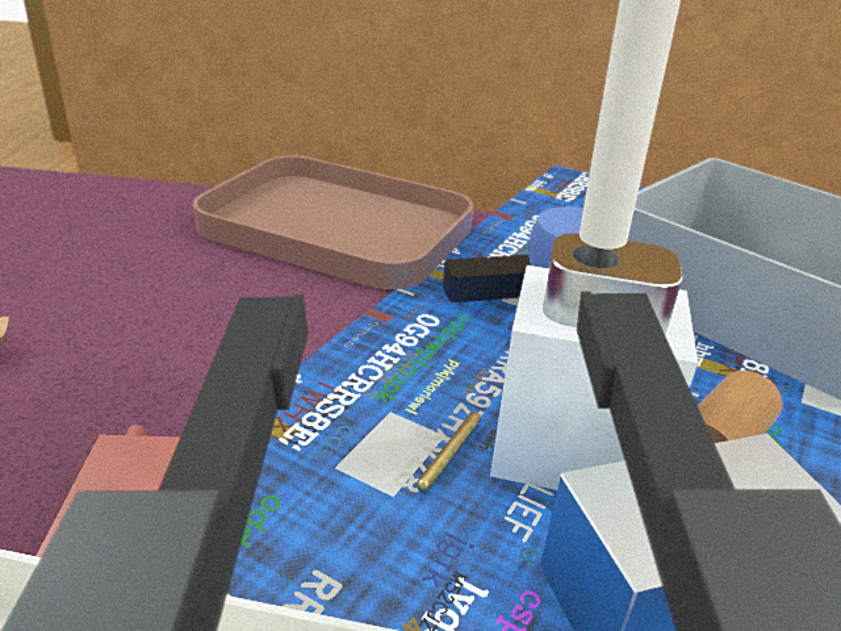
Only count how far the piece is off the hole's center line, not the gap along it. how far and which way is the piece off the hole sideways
1.0 mm right
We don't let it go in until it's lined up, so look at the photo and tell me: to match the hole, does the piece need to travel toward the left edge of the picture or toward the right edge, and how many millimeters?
Toward the left edge, 1.0 mm
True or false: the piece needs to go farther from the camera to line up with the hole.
True
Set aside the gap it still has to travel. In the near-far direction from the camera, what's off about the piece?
It's too near the camera.
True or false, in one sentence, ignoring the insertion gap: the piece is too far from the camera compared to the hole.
False, it is not too far from the camera.
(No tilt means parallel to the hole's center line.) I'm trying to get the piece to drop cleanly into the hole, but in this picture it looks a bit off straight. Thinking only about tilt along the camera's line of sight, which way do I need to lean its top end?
Away from the camera
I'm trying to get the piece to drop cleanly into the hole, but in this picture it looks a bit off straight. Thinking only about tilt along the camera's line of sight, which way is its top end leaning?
Toward the camera
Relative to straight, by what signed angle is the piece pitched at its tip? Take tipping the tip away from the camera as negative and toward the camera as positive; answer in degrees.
-4°
